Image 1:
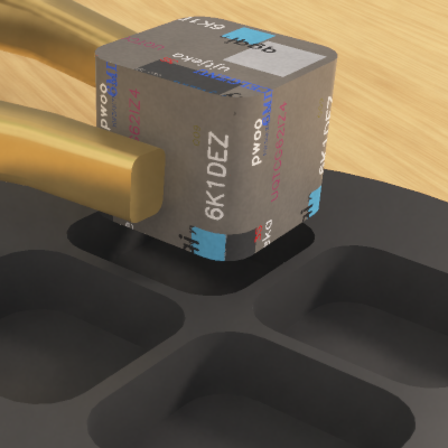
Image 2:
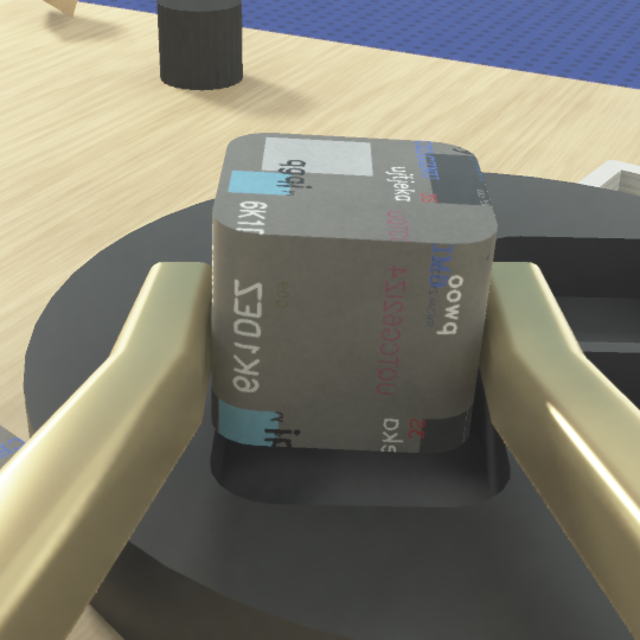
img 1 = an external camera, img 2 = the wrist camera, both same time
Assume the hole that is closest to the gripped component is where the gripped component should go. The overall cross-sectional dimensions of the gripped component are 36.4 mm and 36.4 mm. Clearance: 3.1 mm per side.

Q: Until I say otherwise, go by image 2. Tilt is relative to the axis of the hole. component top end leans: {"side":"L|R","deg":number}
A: {"side":"R","deg":1.8}
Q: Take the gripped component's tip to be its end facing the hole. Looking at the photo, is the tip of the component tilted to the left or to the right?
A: To the left.
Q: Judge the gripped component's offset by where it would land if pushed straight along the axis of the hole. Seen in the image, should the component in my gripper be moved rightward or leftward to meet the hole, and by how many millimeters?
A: Rightward, 3.0 mm
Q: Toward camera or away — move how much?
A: 1.7 mm toward the camera.
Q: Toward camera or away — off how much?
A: 1.7 mm away from the camera.
